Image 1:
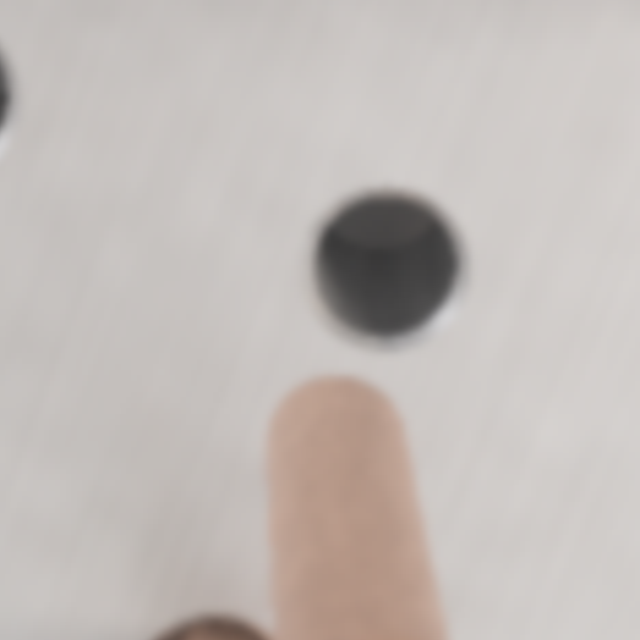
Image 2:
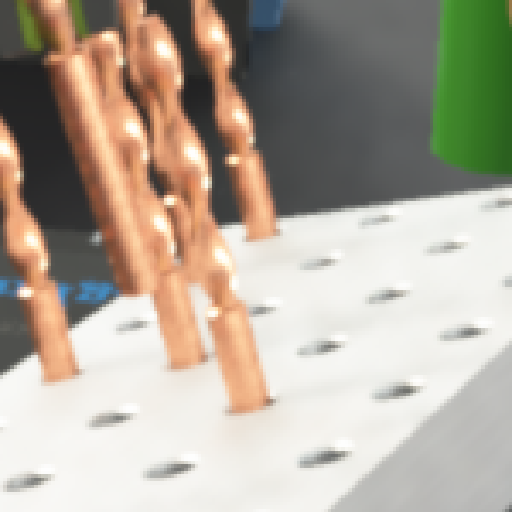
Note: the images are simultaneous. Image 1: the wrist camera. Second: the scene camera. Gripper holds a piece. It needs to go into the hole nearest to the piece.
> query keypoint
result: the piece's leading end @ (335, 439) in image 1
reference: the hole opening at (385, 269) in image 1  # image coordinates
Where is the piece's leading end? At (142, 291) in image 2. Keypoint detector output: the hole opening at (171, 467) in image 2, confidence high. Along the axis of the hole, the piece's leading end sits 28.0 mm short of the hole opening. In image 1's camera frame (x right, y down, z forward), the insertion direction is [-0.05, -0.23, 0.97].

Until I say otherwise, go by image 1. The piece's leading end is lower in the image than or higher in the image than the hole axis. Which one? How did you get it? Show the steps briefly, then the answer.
Leading end at (335, 439), hole at (385, 269)
Gap along the axis ≈ 28.0 mm
Pushed straight in, it lands at (334, 289)
Its miss has a component of 19.4 px toward the bottom of the picture
Scale that way ≈ 17.11 px/mm
Offset = 19.4 / 17.11 = 1.1 mm
Final answer: lower
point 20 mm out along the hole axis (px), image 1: (392, 369)
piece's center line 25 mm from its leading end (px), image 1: (356, 608)
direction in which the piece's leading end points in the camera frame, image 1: [-0.08, -0.20, 0.98]
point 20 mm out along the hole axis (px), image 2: (137, 346)
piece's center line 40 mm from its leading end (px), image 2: (62, 43)
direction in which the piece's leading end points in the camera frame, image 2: [0.30, 0.92, 0.26]
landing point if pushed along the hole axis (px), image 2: (190, 461)
